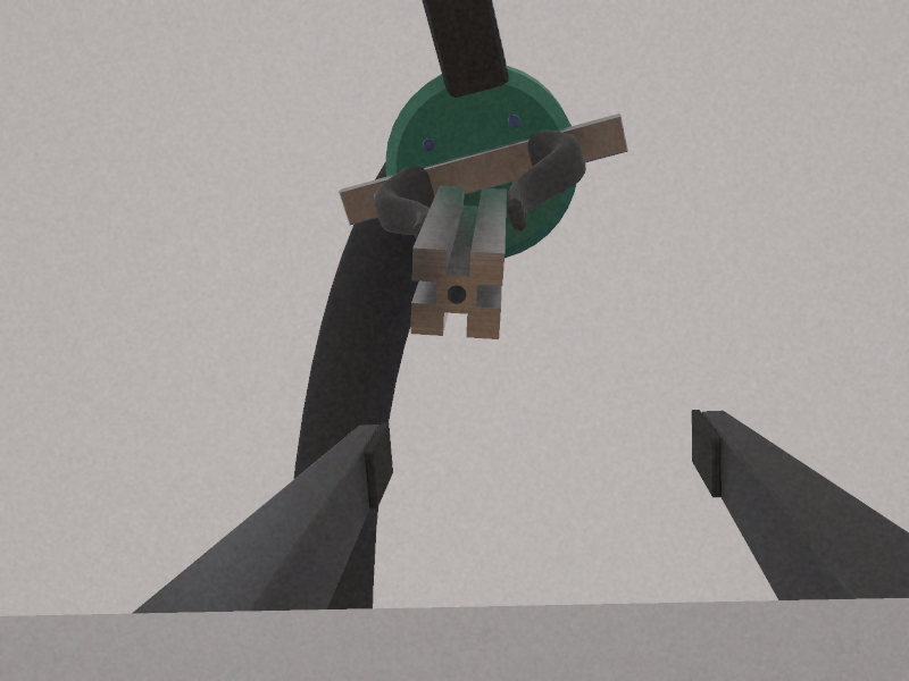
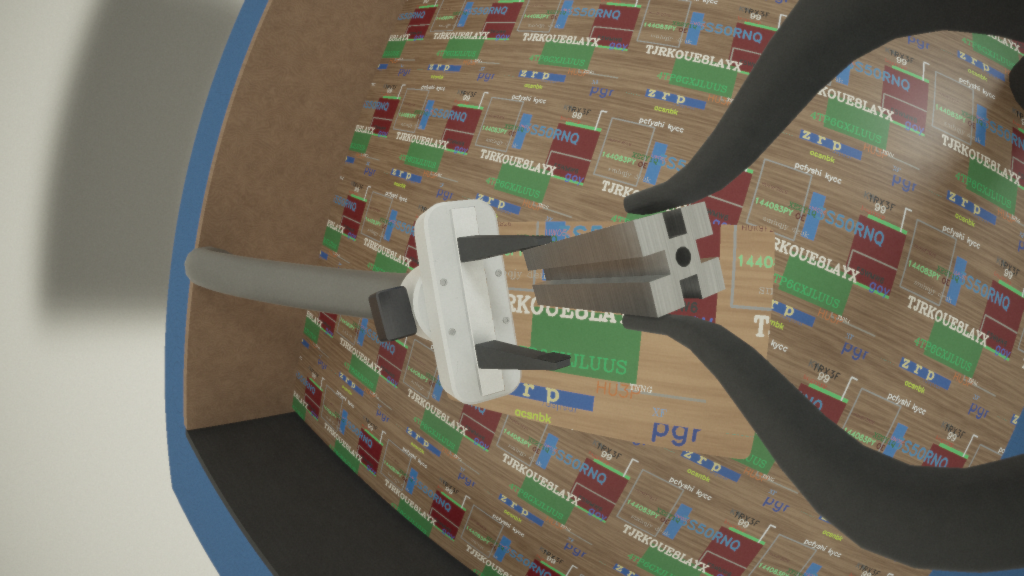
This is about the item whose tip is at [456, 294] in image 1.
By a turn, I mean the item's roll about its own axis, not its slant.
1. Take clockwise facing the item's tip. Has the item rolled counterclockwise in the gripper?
No

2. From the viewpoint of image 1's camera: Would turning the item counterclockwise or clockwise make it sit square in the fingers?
Counterclockwise

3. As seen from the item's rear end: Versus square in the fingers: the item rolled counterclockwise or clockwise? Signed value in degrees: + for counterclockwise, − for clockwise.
18
